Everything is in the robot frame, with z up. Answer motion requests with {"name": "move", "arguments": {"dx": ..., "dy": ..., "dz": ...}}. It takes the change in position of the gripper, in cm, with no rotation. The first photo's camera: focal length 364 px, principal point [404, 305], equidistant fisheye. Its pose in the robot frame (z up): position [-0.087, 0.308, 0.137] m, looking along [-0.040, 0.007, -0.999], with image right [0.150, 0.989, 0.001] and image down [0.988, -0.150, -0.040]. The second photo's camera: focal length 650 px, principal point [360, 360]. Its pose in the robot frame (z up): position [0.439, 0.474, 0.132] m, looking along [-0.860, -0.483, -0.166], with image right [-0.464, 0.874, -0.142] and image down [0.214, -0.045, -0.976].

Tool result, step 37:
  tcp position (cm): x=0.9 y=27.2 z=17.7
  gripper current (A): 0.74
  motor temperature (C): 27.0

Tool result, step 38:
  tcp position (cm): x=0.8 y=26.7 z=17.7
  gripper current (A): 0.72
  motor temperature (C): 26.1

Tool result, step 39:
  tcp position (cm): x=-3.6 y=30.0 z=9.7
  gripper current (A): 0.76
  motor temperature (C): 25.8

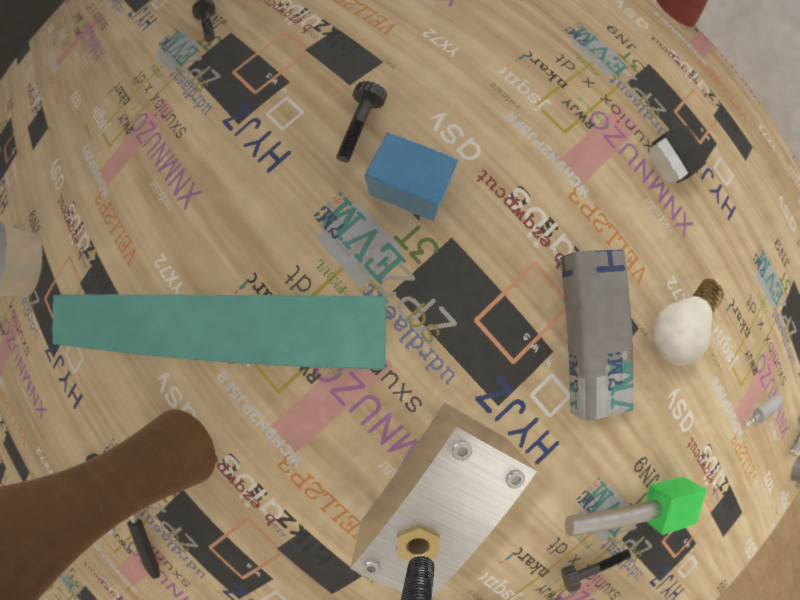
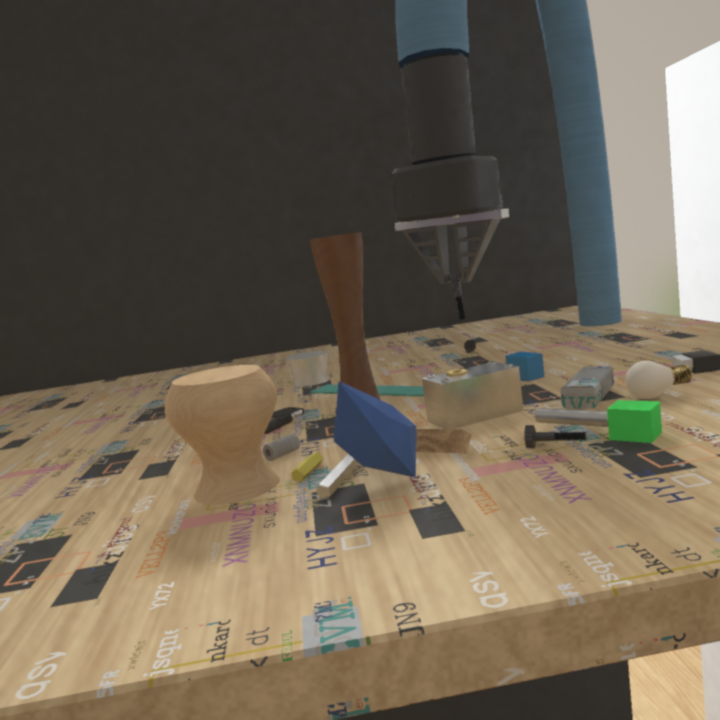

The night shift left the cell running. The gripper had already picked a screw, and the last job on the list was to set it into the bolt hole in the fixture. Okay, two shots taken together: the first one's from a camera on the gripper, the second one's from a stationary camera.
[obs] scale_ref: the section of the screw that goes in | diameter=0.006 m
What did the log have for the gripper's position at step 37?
x=0.9 y=27.2 z=17.7
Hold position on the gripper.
{"name": "move", "arguments": {"dx": 0.0, "dy": 0.0, "dz": 0.0}}
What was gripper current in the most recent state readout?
0.76 A
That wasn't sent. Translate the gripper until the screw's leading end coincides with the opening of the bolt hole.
{"name": "move", "arguments": {"dx": 2.0, "dy": -0.2, "dz": -3.6}}
